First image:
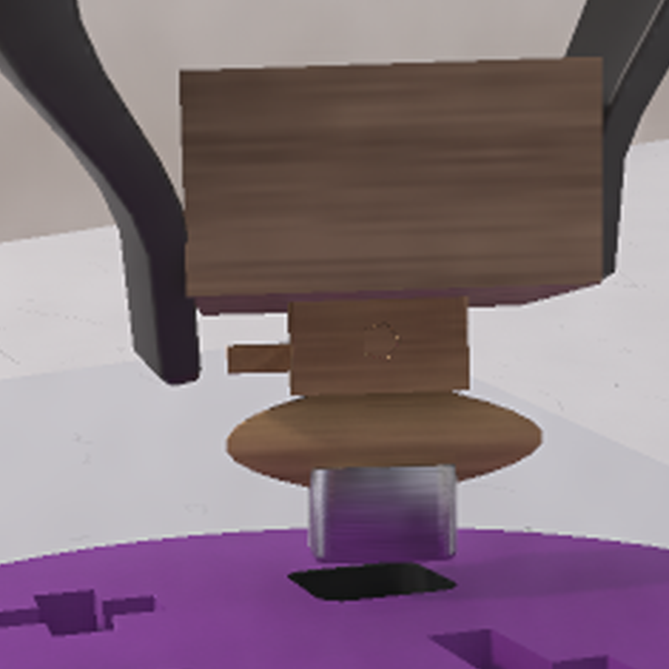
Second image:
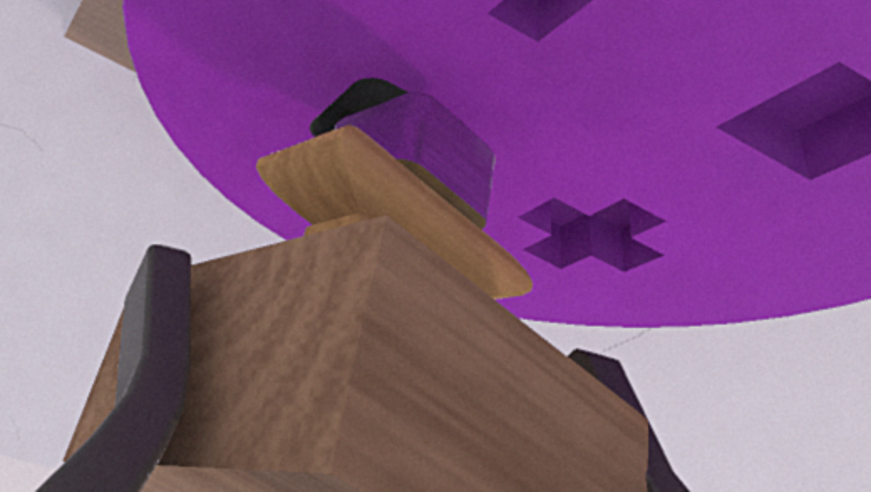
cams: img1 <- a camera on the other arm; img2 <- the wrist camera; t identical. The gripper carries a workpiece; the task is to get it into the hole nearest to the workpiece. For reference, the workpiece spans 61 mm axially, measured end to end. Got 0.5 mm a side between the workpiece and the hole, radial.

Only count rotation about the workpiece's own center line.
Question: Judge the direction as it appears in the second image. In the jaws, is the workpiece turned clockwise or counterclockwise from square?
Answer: Clockwise
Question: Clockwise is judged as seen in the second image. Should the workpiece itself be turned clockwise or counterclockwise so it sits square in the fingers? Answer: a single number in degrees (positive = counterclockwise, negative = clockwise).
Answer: 20
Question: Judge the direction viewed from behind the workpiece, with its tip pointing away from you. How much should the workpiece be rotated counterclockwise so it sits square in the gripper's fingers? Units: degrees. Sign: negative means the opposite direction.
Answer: 20
